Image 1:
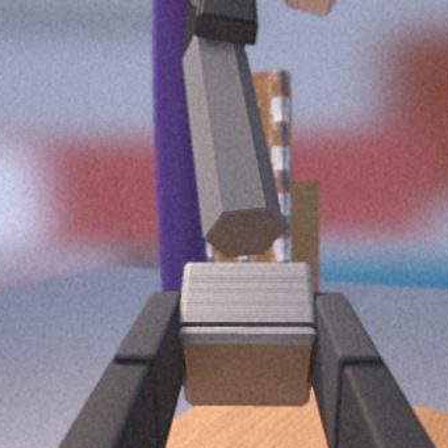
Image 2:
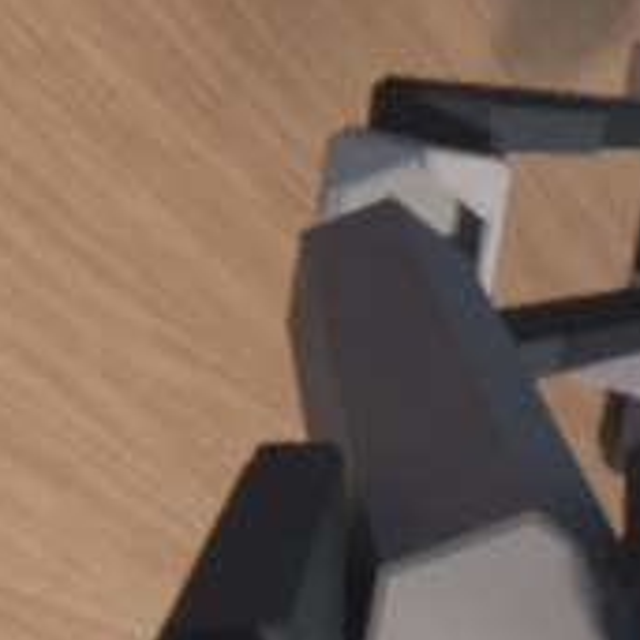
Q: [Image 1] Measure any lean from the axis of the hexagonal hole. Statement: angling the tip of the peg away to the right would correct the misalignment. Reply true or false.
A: false
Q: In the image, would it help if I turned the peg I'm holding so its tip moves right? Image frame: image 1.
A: No
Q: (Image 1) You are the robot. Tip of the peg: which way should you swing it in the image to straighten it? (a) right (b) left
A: b
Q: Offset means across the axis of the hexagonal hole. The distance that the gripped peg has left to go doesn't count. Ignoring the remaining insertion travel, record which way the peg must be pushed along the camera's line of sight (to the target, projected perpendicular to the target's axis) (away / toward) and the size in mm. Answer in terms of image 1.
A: Toward, 2.2 mm
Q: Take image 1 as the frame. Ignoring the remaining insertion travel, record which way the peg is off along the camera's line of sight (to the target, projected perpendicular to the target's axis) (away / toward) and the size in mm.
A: Away, 2.2 mm
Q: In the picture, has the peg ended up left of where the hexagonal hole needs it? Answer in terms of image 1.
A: Yes
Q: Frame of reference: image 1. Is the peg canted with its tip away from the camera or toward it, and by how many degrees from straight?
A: Tip away from the camera, 11°
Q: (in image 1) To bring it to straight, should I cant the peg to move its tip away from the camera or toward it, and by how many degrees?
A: Tip toward the camera, 11°
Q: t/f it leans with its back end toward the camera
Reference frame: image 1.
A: true
